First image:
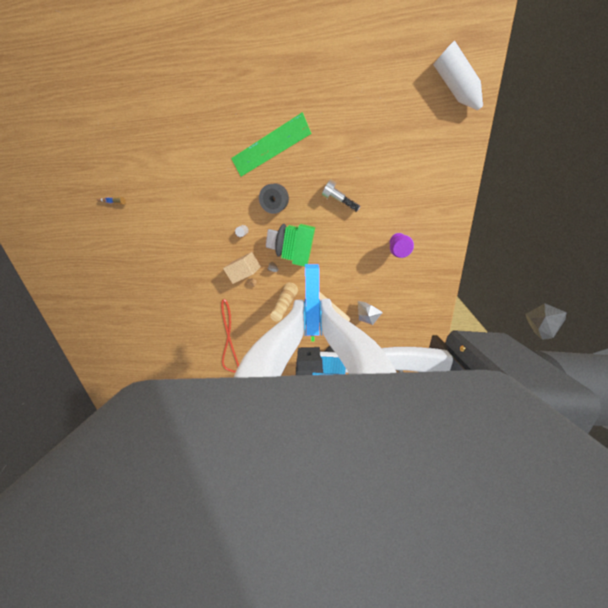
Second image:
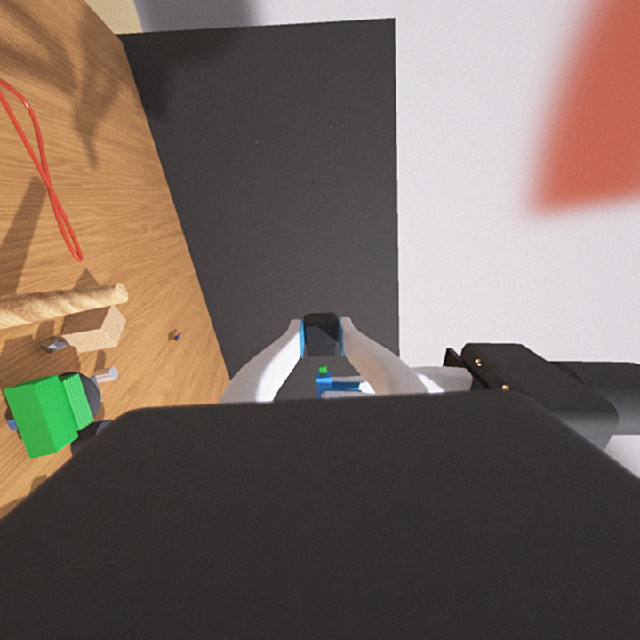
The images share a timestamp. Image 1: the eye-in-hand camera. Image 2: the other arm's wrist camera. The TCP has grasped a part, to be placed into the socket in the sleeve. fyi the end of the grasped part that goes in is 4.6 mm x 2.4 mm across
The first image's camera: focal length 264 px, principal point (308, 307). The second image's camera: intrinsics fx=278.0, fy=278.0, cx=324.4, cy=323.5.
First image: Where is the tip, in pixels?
(312, 340)
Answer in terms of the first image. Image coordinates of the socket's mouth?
(308, 353)
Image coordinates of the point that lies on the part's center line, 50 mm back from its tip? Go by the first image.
(312, 272)
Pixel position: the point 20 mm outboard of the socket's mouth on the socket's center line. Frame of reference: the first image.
(307, 329)
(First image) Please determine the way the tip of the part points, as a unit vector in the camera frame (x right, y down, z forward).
[0.01, 0.92, 0.40]
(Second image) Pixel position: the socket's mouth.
(321, 350)
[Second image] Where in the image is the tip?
(322, 366)
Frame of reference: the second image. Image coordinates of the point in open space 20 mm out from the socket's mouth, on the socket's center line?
(323, 375)
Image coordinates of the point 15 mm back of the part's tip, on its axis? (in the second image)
(324, 385)
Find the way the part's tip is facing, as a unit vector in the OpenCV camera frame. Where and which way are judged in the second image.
[-0.08, -0.93, -0.36]
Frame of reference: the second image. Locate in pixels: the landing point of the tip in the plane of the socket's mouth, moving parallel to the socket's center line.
(322, 352)
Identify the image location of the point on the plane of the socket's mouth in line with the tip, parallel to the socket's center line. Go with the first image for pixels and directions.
(313, 353)
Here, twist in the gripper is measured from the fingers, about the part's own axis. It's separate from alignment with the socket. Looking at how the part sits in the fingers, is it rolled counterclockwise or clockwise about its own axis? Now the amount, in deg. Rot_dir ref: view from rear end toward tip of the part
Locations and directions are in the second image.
Hard to tell from this view: probably between 27° clockwise and 10° counterclockwise. I'd look again from closer, or from another side.
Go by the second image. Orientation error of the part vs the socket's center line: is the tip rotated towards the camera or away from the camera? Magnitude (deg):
away, 1°
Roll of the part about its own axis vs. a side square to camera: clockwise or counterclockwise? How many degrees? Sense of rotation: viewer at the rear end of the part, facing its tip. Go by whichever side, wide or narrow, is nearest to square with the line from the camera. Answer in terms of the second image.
Can't tell exactly from this view: probably between 53° clockwise and 16° counterclockwise. I'd look again from closer, or from another side.
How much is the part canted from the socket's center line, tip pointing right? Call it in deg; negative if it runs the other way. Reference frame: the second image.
-2
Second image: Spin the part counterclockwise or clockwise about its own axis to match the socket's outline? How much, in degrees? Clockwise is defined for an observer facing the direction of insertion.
Unclear from this view: probably between 32° clockwise and 5° counterclockwise. A closer look or another angle would help.
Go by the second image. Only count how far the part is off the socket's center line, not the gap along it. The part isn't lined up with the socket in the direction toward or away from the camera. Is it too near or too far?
Too near
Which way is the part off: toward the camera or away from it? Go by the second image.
Toward the camera, 3.2 mm.
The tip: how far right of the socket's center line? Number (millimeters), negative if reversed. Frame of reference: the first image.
3.1
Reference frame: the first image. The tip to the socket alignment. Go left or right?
left
